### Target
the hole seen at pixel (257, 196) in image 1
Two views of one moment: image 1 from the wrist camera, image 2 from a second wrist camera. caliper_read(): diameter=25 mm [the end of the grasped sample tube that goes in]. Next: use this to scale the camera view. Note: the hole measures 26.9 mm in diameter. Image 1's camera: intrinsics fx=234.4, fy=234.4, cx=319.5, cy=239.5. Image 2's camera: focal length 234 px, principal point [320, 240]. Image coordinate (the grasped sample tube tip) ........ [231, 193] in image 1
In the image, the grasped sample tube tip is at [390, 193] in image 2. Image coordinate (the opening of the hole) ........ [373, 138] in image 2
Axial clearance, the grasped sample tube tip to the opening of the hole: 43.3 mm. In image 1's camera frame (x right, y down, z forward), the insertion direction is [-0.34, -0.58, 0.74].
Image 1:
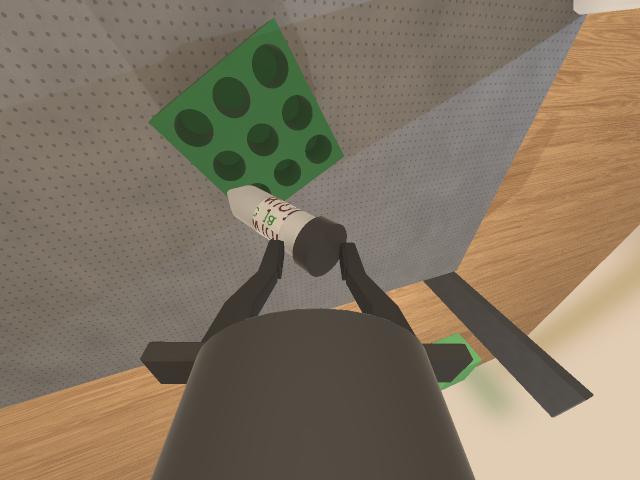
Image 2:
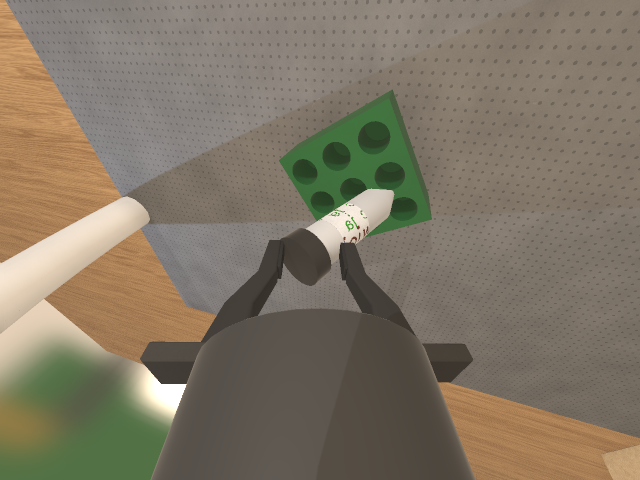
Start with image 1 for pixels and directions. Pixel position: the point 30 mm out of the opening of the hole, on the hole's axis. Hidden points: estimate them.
[262, 210]
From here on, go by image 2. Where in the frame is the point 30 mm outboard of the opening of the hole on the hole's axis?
[369, 149]
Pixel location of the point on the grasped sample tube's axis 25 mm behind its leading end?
[372, 207]
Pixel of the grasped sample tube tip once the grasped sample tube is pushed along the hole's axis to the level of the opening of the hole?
[393, 171]
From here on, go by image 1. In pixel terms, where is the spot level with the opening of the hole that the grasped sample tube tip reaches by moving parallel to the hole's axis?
[228, 172]
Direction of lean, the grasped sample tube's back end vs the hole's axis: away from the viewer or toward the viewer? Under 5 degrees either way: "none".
none
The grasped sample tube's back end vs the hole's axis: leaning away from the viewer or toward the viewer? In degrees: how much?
0 degrees
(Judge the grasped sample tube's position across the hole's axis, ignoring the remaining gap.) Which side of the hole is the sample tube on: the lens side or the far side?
the lens side
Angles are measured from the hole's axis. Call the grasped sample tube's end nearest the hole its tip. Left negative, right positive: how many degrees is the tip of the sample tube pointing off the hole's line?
-26°
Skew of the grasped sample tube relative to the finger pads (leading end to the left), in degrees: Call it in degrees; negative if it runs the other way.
44
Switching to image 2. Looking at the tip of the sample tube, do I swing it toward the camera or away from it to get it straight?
Away
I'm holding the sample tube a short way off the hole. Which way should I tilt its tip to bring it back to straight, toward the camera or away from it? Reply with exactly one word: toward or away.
away
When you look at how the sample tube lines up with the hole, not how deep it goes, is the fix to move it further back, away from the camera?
No
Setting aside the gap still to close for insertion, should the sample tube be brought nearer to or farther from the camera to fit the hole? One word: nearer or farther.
nearer
